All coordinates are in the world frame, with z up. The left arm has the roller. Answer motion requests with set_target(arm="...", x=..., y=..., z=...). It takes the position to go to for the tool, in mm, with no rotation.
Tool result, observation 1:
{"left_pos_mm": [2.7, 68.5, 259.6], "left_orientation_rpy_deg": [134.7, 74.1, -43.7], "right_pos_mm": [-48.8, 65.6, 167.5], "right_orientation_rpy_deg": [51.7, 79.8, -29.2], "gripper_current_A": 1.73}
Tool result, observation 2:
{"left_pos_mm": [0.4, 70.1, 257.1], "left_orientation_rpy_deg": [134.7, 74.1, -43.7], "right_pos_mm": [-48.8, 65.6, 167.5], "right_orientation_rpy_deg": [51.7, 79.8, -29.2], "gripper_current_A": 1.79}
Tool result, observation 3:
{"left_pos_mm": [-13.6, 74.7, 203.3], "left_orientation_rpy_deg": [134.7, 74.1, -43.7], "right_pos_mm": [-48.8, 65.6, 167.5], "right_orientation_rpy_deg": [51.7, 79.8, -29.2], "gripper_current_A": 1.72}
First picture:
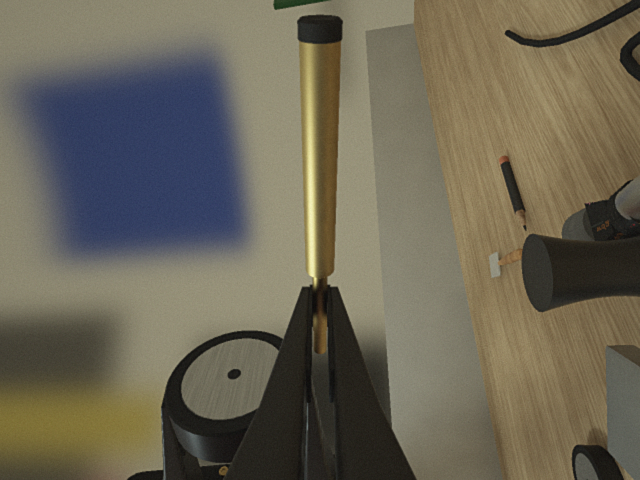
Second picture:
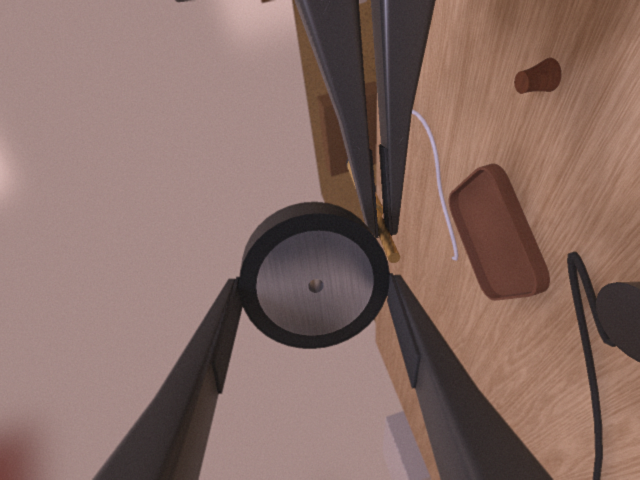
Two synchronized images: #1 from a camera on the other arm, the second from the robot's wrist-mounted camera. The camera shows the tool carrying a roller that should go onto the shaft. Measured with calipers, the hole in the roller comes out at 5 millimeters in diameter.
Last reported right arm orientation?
[51.7, 79.8, -29.2]
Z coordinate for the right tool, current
167.5
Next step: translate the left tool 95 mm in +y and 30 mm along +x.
set_target(arm="left", x=16.4, y=169.7, z=203.3)
